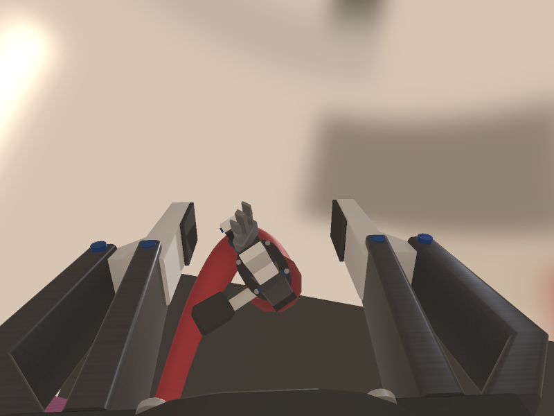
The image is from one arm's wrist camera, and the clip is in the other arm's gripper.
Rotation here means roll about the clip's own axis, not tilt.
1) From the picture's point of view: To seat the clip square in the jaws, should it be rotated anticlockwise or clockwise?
clockwise
